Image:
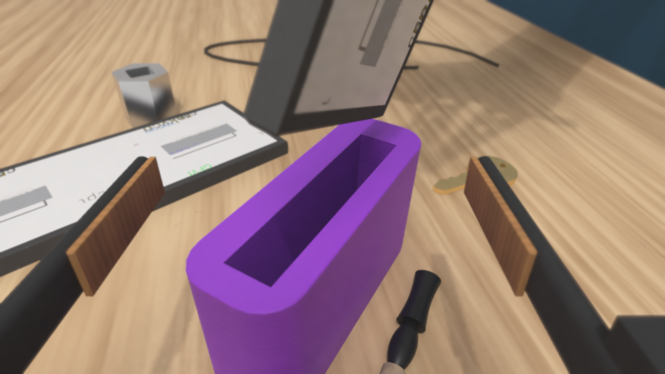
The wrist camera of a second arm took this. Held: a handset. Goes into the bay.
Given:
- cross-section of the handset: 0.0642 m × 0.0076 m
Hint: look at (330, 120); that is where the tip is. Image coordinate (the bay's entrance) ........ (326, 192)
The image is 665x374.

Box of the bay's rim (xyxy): [223, 134, 396, 287]
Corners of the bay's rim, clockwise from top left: (223, 263), (361, 134), (396, 145), (270, 287)
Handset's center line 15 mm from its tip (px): (353, 61)
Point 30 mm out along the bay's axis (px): (329, 93)
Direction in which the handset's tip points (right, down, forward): [-0.37, 0.86, 0.36]
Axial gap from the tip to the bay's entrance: 23.1 mm
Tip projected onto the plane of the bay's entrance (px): (328, 193)

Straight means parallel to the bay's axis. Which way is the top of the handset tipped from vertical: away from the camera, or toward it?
away

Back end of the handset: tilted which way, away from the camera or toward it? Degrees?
Away from the camera, 14°

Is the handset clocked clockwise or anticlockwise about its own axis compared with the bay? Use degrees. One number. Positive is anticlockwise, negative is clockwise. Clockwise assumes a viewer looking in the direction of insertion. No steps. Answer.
2

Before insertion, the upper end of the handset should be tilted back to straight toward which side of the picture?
Left
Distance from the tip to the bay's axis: 0.5 mm
